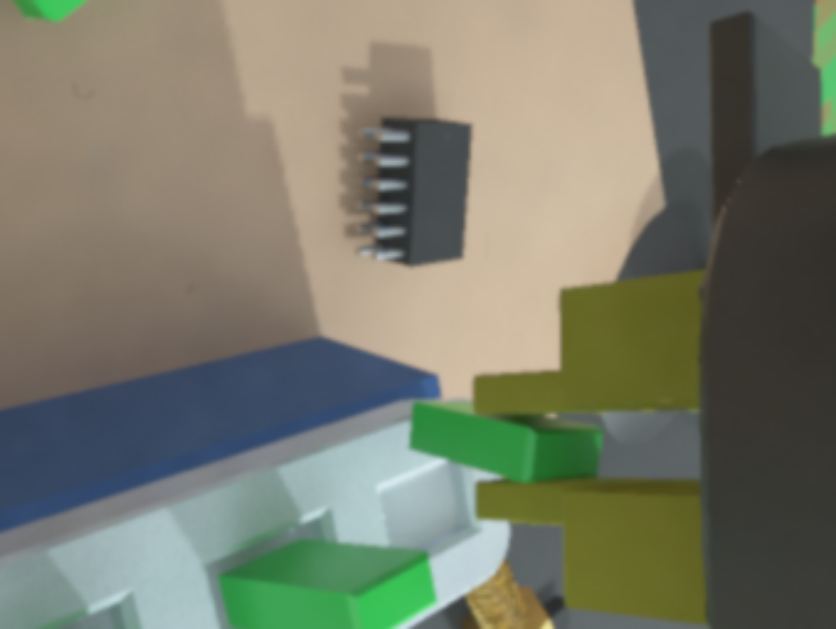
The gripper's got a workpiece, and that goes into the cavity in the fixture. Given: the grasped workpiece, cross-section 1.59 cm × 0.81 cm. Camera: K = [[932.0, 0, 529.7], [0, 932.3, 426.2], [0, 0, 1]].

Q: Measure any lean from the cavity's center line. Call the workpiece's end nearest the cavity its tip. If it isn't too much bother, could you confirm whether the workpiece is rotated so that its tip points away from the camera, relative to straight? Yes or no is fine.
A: Yes
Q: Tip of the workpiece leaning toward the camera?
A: No
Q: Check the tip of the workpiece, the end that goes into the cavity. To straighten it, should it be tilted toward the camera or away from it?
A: Toward the camera
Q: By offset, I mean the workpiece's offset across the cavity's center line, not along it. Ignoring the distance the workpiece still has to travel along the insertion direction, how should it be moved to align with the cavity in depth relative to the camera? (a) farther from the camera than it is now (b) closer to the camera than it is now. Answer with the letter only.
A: a
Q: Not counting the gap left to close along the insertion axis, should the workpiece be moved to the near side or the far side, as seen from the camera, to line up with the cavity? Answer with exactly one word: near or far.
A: far
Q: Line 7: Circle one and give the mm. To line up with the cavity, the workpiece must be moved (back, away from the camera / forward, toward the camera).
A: Back, away from the camera, 6.4 mm
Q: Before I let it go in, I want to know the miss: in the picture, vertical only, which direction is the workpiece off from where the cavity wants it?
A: Up
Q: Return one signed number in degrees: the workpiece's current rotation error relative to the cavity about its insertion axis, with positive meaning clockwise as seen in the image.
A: 14
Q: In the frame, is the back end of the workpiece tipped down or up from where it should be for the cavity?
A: down
